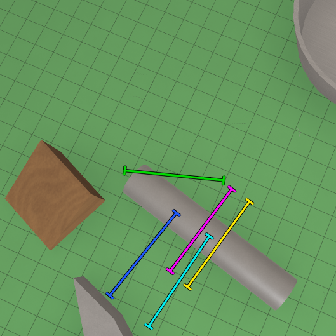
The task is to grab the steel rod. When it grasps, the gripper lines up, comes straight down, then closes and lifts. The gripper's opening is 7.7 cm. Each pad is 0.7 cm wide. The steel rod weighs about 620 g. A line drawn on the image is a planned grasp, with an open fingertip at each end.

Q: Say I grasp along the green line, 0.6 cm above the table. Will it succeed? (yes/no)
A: no
